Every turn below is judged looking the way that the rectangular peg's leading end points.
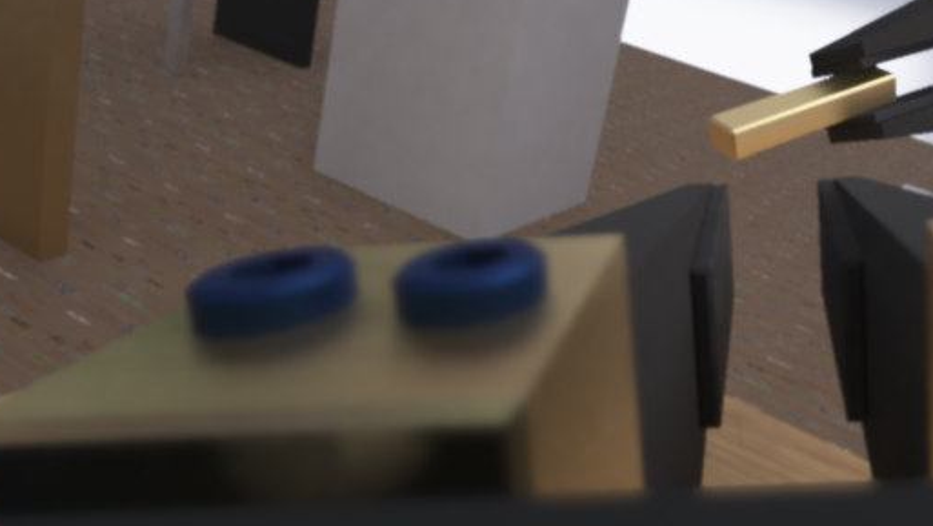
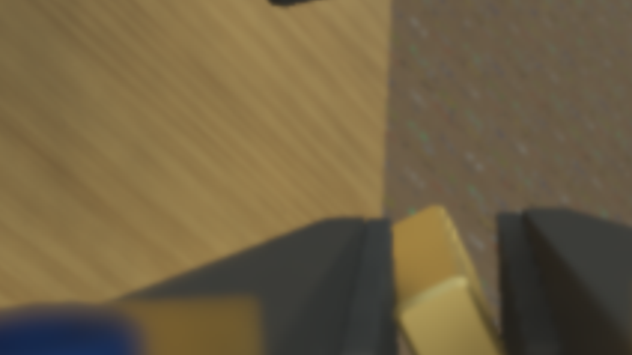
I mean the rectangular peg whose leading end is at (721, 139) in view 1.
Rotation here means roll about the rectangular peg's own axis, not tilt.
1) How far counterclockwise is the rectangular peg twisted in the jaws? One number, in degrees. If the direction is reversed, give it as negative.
23.2
